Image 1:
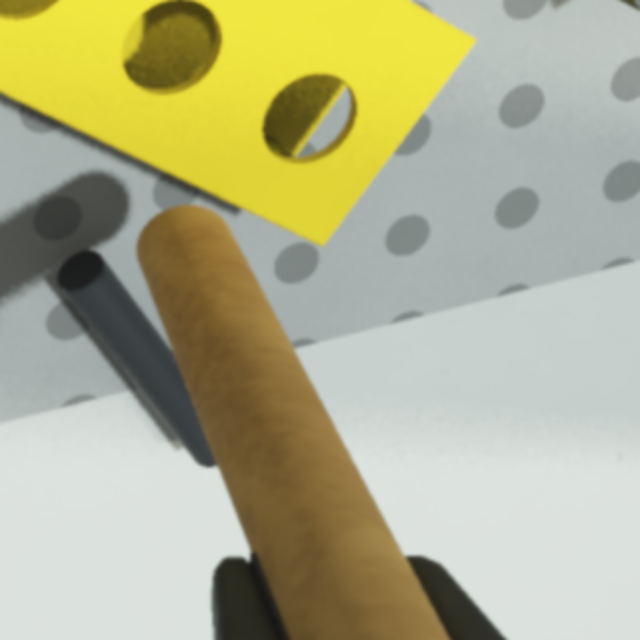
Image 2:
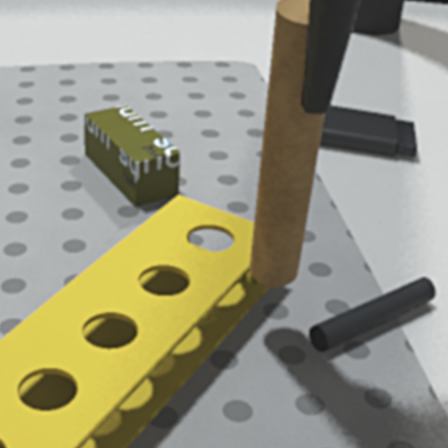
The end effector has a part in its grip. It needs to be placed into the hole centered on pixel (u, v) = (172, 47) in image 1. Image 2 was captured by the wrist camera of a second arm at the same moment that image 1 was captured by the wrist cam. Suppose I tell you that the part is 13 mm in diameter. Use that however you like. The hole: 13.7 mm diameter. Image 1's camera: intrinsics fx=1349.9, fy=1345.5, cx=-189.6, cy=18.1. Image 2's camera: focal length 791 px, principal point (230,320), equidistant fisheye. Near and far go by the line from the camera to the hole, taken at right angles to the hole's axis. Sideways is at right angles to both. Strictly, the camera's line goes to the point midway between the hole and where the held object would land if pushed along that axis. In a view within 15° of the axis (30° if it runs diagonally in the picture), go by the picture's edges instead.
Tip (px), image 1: (184,247)
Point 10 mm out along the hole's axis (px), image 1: (205,79)
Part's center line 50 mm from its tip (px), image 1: (299,499)
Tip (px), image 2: (273,268)
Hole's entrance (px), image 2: (164,280)
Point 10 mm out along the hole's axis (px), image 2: (165,248)
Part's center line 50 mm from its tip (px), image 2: (294,114)
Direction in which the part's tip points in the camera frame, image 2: [-0.05, 0.63, 0.77]
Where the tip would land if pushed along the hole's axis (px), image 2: (272,277)
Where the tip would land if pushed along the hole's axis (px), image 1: (175,236)
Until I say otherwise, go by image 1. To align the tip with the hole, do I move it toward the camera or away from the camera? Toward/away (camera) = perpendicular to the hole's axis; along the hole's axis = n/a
Toward
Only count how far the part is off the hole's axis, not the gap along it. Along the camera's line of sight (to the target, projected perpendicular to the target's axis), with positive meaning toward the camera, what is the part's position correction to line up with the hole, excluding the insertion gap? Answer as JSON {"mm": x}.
{"mm": 23.8}
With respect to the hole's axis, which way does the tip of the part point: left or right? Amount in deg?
Right, 7°
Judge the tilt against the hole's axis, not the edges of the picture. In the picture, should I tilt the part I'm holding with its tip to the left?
Yes
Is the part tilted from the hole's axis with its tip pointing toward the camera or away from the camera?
Away
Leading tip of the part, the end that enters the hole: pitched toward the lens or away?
Away
